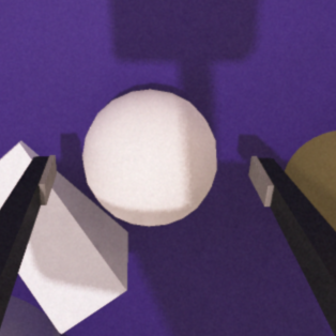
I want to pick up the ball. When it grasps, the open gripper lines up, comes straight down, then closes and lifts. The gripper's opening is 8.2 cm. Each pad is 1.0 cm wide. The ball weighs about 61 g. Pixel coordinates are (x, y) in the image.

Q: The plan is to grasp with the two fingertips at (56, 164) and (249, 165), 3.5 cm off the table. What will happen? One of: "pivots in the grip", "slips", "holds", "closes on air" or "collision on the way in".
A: holds
